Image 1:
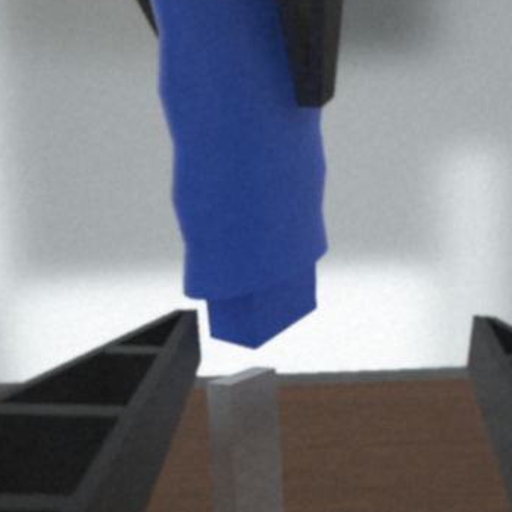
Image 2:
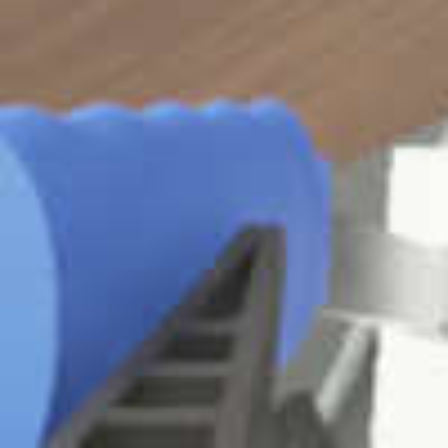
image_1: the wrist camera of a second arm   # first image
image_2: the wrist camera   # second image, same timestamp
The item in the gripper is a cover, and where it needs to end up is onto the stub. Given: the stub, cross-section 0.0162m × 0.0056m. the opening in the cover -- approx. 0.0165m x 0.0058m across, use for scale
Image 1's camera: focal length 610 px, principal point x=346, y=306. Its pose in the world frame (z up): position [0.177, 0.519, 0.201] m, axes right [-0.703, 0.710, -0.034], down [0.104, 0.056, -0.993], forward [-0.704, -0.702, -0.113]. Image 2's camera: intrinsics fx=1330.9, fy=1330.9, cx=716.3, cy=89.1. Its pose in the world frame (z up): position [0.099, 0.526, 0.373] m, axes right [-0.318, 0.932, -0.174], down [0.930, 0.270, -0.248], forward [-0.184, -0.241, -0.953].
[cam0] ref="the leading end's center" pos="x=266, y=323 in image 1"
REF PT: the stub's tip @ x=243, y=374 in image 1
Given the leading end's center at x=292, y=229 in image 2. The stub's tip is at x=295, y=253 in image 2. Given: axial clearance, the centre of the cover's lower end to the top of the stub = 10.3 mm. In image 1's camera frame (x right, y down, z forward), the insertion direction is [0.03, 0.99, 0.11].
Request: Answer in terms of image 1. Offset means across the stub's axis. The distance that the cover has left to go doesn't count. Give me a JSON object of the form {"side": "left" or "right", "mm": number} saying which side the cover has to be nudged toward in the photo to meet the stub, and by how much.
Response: {"side": "left", "mm": 5.1}
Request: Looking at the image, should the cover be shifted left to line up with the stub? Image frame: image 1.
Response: Yes
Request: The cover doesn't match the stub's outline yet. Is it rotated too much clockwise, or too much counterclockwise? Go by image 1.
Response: It's rotated too much clockwise.
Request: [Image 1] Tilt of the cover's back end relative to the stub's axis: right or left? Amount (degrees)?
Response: 1 degree left
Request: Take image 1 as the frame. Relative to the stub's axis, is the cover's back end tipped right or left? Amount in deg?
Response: 1 degree left
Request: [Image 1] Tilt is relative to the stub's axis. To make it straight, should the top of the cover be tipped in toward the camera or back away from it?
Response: It should be tipped 17 degrees back away from the camera.
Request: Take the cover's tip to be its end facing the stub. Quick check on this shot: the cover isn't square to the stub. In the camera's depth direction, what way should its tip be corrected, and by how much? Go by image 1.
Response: Toward the camera, 17°
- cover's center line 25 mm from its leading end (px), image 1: x=258, y=200
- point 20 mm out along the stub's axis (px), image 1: x=237, y=276
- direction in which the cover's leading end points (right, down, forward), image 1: [0.01, 0.92, 0.40]
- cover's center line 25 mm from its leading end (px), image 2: x=230, y=248
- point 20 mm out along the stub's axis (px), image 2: x=230, y=236
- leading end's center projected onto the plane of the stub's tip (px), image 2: x=323, y=238
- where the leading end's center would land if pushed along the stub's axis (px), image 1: x=268, y=373
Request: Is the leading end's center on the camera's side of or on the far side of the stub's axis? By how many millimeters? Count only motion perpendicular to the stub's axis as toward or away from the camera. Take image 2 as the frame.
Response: 3.8 mm to the camera's side
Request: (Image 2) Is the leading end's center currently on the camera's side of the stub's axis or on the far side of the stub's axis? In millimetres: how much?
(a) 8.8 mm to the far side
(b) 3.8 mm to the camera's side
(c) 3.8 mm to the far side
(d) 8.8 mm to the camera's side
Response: b
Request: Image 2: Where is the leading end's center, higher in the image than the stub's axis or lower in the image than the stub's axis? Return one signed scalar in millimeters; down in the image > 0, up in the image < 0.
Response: -3.5
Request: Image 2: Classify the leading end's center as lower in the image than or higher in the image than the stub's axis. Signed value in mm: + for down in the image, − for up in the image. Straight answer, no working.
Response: -3.5
